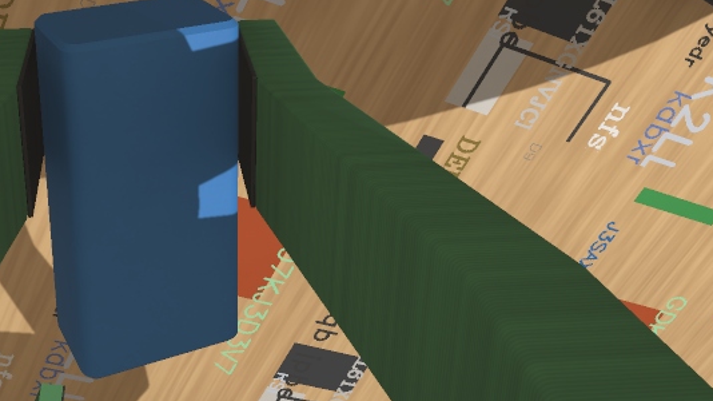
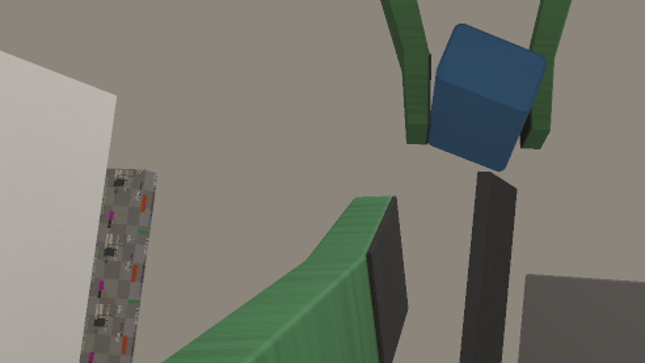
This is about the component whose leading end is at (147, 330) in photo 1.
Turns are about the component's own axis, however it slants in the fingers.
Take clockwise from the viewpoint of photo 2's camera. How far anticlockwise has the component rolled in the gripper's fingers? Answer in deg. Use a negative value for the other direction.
-20

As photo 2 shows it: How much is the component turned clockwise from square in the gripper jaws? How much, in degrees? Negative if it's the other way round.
20

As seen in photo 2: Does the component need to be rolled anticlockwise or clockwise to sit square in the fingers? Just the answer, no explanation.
anticlockwise

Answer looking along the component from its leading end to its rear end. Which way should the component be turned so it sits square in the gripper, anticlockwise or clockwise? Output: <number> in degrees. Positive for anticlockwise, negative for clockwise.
20
